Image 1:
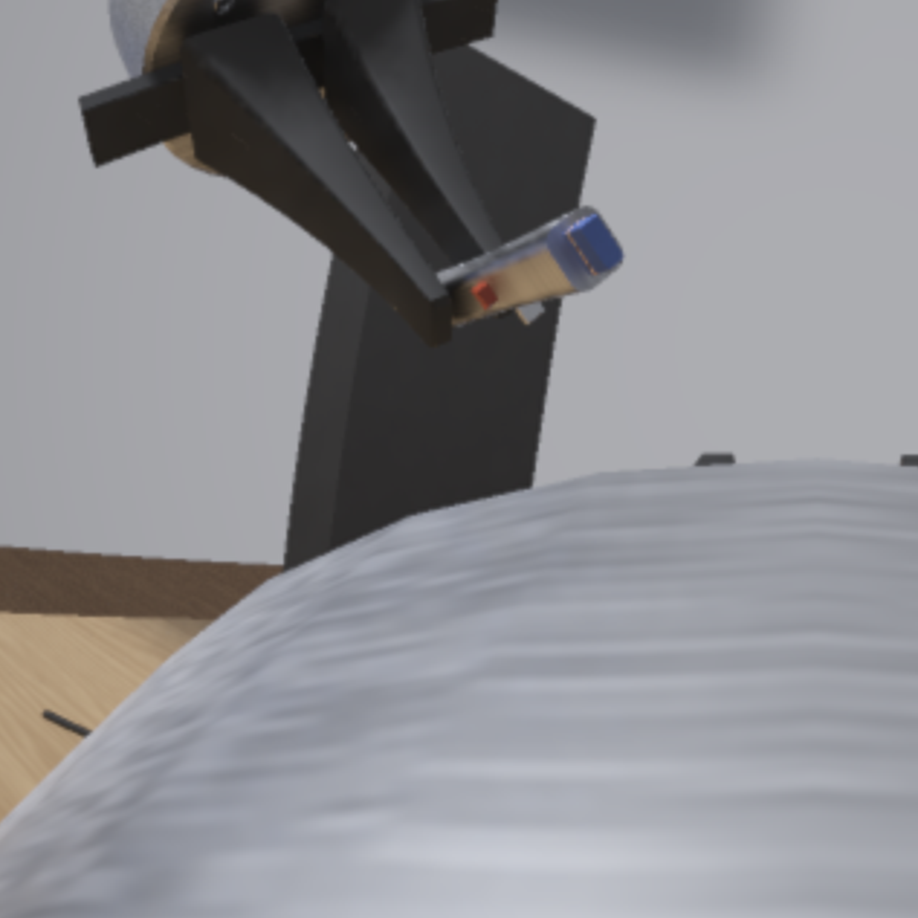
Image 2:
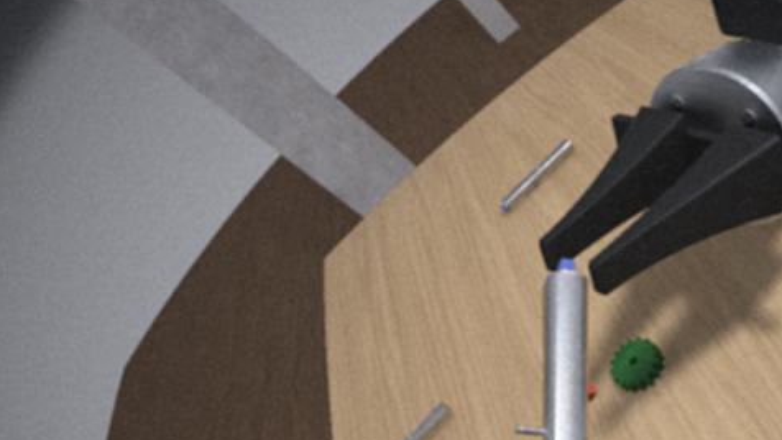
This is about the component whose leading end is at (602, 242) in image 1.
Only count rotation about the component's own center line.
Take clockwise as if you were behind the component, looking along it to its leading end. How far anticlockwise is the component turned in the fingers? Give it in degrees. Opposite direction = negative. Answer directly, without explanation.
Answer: -14
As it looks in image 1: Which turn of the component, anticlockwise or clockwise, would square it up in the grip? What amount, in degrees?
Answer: 14° clockwise
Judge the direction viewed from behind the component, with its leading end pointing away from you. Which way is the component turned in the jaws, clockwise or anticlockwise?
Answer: clockwise
